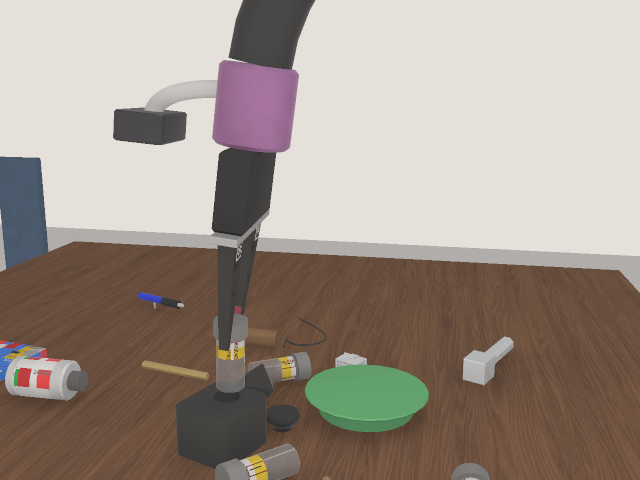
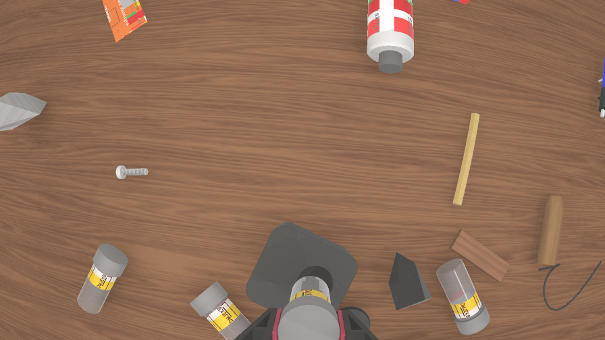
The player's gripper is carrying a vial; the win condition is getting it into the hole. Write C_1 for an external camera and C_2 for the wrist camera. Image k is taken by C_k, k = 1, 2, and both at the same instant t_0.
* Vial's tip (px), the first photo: (230, 386)
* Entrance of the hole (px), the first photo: (227, 396)
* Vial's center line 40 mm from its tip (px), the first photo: (230, 343)
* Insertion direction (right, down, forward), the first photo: [-0.01, 0.98, 0.22]
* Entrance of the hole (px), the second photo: (315, 283)
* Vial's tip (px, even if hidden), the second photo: (310, 293)
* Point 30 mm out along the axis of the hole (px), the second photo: (316, 295)
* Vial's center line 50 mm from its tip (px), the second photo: (309, 323)
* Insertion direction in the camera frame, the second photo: [0.01, 0.10, 1.00]
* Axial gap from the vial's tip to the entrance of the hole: 10.4 mm
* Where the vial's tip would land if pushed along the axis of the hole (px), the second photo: (310, 288)
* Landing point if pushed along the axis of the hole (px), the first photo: (230, 397)
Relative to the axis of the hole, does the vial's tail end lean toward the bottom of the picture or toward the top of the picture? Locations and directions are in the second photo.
Down
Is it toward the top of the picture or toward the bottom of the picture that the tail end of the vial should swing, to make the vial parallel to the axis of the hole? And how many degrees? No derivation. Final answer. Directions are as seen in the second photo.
Up, 2°
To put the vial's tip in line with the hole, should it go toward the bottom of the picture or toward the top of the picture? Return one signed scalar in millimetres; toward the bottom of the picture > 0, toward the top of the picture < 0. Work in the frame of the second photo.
-4.0
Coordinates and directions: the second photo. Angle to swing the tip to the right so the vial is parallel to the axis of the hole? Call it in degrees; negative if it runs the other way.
-1
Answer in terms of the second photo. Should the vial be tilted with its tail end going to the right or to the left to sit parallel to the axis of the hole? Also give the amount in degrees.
Right, 1°
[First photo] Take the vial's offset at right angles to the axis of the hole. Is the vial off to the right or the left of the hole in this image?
The right
